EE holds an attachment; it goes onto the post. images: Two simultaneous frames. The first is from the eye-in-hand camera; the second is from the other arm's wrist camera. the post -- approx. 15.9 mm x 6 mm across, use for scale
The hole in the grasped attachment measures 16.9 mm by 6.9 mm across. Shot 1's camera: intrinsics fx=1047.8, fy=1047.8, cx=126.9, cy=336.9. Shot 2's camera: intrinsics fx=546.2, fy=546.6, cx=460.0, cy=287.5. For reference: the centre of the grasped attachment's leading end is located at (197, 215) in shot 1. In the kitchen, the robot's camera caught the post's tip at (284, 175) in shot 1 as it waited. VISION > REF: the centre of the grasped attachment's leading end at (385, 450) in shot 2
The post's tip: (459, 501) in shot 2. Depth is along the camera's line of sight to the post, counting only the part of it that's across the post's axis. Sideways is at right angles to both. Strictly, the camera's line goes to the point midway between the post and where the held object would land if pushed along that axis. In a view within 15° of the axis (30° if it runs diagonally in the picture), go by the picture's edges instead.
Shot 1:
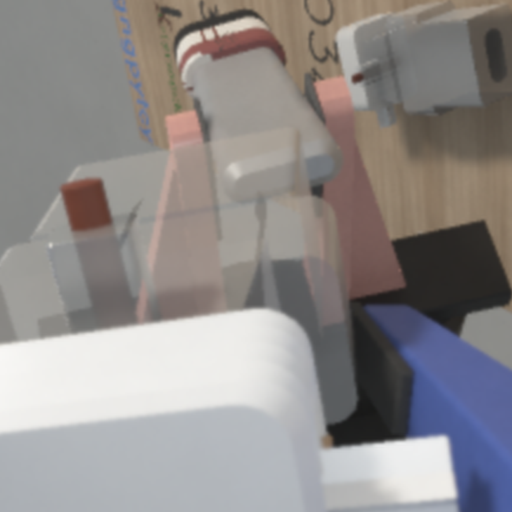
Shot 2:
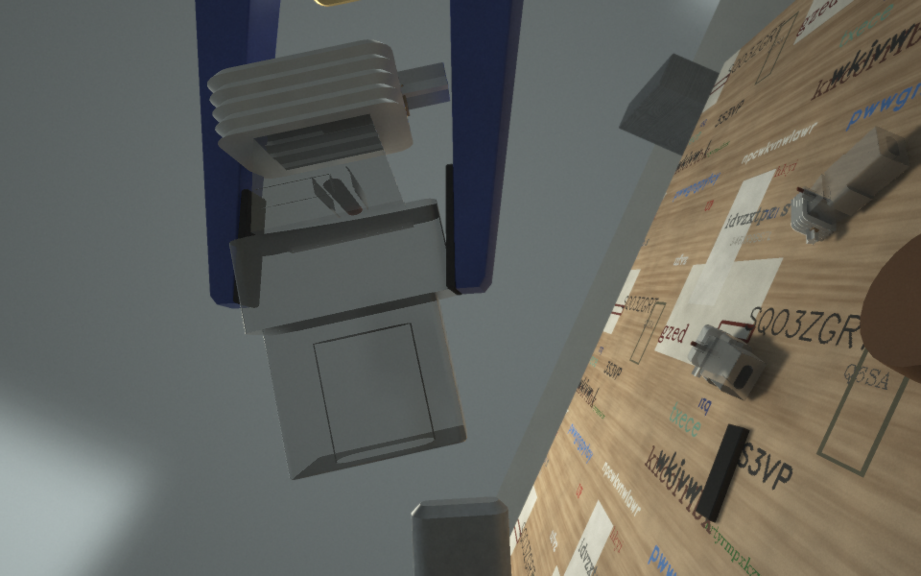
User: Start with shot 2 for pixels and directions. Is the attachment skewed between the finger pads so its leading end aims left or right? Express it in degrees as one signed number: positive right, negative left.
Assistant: 10

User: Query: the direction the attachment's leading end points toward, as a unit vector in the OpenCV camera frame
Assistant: [0.21, 0.97, -0.09]

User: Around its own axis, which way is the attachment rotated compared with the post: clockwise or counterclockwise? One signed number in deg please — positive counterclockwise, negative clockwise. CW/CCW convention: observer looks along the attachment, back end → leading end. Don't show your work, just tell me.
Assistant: -2

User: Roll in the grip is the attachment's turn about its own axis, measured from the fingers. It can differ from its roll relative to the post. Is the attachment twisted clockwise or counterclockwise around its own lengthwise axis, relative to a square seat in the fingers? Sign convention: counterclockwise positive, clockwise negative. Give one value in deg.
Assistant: 14

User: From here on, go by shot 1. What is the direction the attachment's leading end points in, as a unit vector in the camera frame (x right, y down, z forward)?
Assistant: [0.16, -0.45, 0.88]

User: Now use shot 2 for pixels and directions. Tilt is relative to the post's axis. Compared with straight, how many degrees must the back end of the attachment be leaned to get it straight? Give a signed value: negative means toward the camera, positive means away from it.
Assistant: -2°

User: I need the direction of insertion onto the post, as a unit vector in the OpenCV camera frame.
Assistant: [0.05, 1.00, -0.08]

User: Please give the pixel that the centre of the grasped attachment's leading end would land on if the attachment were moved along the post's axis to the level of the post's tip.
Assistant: (387, 503)

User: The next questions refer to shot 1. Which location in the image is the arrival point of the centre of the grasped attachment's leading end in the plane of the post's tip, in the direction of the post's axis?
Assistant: (192, 192)

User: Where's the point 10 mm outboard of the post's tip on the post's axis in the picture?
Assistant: (295, 200)

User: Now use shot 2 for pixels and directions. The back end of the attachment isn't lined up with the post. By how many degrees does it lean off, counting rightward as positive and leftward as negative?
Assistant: -10°

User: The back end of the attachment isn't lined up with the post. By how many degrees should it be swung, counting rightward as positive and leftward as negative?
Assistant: +10°

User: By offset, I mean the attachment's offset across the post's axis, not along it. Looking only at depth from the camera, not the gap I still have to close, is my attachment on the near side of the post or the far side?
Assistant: It's on the far side.

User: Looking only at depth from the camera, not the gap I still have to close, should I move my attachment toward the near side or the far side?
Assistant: Toward the near side.

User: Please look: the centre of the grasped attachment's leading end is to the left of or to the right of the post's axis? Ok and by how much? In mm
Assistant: left, 12 mm

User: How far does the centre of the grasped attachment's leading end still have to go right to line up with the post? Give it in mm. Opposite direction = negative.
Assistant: 12

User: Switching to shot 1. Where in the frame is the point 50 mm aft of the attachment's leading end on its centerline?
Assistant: (134, 436)
